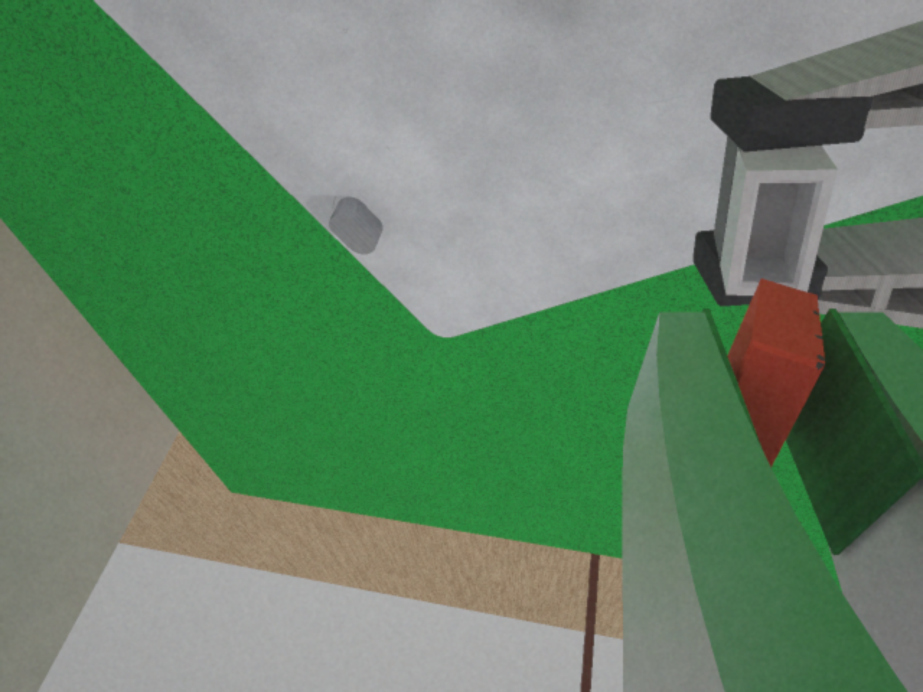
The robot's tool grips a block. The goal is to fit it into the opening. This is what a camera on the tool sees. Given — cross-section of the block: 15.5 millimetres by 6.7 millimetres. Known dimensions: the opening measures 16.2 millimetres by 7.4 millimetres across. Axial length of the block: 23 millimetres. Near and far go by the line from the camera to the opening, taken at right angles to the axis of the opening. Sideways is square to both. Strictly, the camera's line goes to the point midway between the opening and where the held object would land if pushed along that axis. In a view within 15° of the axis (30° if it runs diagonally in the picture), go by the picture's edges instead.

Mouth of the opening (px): (777, 237)
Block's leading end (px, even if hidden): (763, 339)
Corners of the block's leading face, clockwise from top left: (763, 282), (810, 296), (764, 393), (721, 378)
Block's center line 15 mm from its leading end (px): (758, 386)
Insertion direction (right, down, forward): [0.23, -0.58, 0.78]
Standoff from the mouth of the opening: 19 mm
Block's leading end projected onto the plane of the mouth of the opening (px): (744, 267)

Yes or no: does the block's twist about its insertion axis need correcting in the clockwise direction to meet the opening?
No

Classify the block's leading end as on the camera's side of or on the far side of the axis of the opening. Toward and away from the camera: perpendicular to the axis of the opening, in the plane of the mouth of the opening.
Far side

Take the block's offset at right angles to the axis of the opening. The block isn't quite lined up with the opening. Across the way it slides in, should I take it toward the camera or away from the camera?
toward

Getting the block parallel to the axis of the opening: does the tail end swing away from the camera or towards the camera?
Away

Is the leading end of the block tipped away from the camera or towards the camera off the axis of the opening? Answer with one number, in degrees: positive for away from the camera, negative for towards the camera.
17

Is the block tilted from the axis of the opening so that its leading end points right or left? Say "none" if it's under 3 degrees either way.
Right

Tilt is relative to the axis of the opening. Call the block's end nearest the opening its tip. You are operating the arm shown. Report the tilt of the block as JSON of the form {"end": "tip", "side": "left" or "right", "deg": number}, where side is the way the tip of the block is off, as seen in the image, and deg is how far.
{"end": "tip", "side": "right", "deg": 6}

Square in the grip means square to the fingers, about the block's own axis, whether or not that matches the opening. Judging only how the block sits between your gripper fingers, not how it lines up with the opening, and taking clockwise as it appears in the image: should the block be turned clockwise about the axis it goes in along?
No

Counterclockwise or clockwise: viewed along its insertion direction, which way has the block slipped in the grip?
It has slipped clockwise in the grip.

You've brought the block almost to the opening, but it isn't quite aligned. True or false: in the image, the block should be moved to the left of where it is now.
False

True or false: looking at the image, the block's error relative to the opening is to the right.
False
